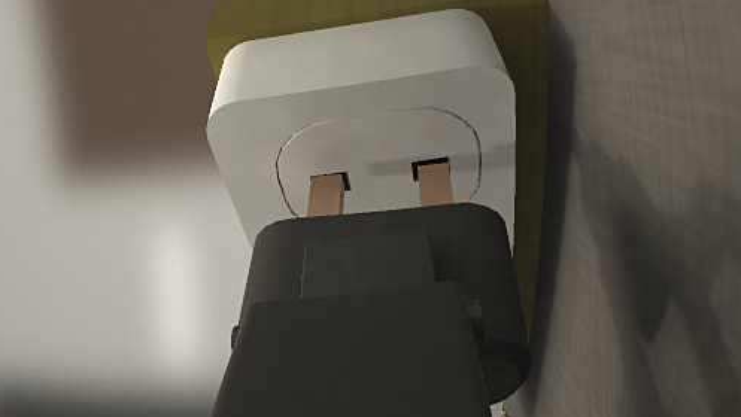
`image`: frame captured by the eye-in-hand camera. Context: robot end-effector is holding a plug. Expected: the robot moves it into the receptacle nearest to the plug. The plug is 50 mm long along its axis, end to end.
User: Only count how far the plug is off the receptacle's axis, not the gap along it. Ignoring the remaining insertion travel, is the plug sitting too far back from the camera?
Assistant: No.
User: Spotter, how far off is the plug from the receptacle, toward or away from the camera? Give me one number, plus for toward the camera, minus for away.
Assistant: +4 mm
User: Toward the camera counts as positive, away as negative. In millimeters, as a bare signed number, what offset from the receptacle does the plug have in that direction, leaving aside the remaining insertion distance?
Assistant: 4
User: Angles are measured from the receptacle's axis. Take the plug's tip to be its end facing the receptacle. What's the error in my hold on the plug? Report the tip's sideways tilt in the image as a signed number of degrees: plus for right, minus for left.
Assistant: 3°
